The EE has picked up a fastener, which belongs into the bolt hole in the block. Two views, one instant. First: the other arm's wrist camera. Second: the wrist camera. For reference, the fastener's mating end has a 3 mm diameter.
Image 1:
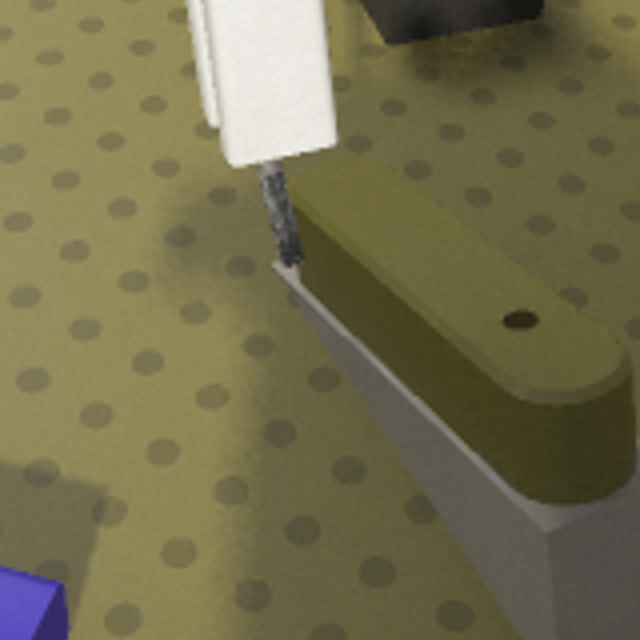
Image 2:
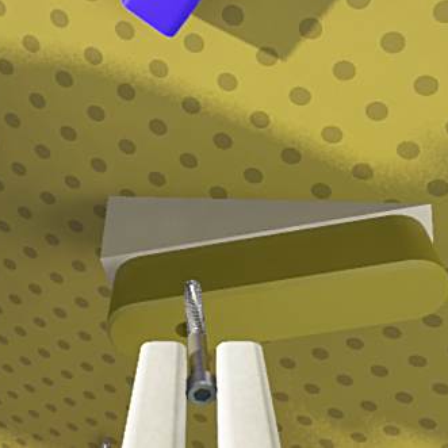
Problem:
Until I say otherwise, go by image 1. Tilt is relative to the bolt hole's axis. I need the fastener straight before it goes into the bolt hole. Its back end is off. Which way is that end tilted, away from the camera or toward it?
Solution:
Away from the camera.
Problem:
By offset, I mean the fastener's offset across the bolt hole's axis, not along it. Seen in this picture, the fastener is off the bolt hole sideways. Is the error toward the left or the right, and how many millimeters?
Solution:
Toward the left, 26.8 mm
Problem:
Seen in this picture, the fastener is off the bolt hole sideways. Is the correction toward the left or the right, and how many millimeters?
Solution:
Toward the right, 26.8 mm
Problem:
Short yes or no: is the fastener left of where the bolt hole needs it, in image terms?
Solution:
Yes
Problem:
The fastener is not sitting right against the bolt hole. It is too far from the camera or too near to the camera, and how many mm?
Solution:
Too near to the camera, by 5.0 mm.
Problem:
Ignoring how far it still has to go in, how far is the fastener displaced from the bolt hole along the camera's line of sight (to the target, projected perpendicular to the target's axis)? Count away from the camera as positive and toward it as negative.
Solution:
-5.0 mm
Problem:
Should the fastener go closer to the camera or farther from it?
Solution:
Farther
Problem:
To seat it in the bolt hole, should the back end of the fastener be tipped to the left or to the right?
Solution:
right
